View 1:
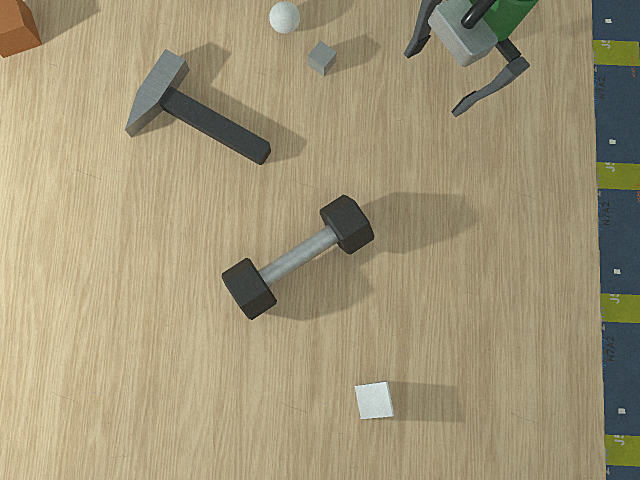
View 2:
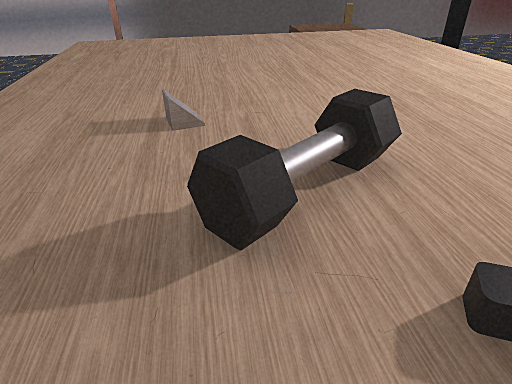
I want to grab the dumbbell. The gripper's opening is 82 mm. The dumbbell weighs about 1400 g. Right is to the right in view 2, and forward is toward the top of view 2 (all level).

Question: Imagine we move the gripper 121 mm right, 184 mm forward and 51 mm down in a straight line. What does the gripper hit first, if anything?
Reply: The dumbbell
